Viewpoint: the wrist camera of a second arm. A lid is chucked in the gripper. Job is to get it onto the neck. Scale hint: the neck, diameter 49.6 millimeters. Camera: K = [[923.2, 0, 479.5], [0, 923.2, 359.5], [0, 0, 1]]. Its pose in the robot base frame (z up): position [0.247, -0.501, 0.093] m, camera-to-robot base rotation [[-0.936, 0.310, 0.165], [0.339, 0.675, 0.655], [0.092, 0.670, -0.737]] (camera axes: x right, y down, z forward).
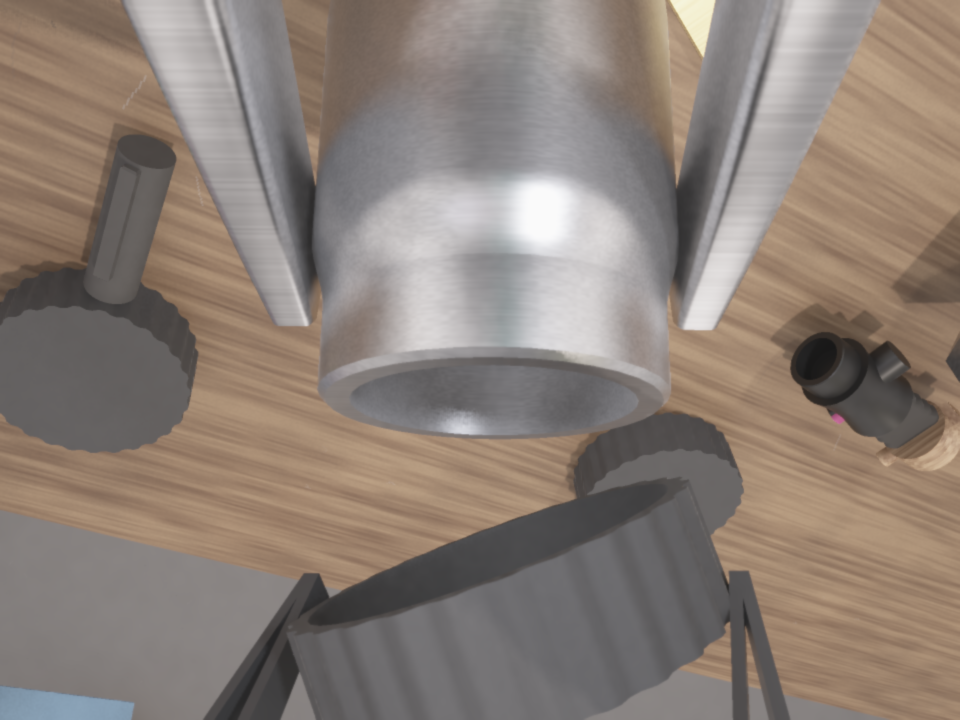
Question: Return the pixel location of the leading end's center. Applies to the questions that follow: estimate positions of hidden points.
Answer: (488, 549)
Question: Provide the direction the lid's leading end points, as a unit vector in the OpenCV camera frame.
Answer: [-0.34, -0.94, 0.08]
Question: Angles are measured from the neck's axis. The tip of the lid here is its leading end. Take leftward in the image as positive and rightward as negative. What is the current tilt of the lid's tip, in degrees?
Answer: 21°
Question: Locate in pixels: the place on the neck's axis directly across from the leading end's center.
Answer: (492, 551)
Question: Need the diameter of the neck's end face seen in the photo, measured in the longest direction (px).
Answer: 339
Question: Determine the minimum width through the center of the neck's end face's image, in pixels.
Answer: 82
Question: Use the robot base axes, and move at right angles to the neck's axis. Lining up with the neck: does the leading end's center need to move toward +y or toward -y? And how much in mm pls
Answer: 2 mm +y
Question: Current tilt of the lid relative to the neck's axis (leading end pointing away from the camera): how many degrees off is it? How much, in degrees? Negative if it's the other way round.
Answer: -12
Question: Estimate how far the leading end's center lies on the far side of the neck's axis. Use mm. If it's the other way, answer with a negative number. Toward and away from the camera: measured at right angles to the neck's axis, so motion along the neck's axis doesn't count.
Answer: -3
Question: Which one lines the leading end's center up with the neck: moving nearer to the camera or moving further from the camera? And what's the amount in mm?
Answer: 3 mm further
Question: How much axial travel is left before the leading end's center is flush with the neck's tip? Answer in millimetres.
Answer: 20 mm
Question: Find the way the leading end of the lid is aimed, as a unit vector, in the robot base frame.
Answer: [0.04, -0.70, -0.71]
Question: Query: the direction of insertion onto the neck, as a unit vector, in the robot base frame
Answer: [-0.26, -0.45, -0.85]
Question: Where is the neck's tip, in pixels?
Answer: (493, 405)
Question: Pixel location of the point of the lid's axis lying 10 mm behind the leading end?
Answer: (514, 621)
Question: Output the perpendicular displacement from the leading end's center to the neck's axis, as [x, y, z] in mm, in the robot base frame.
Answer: [0.2, 2.4, -1.4]
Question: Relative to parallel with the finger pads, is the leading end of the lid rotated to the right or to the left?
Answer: left
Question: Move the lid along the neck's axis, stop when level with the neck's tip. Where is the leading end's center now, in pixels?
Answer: (490, 400)
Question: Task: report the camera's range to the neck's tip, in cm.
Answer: 13.1 cm
